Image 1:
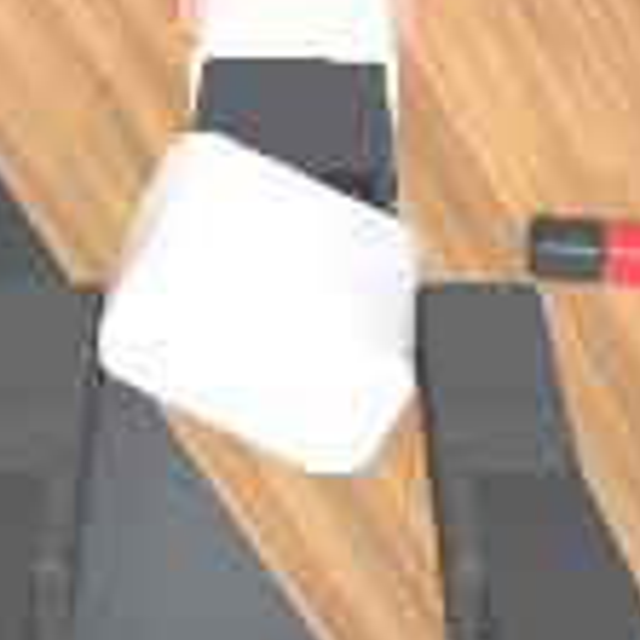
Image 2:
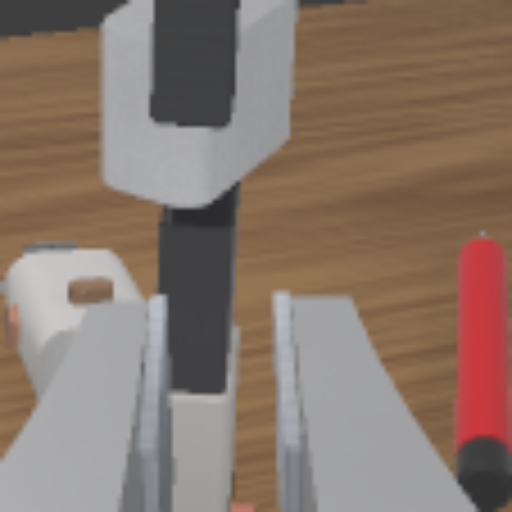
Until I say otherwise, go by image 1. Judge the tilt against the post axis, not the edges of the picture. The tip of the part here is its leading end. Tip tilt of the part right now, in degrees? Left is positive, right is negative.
-5.0°

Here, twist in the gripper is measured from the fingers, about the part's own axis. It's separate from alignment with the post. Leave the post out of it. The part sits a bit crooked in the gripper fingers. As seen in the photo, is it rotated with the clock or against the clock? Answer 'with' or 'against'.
with

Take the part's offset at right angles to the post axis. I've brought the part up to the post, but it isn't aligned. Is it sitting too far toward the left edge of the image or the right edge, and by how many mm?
The left edge, 1 mm

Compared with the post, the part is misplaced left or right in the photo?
Left

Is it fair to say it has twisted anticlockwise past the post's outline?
No

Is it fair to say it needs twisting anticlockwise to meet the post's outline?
Yes
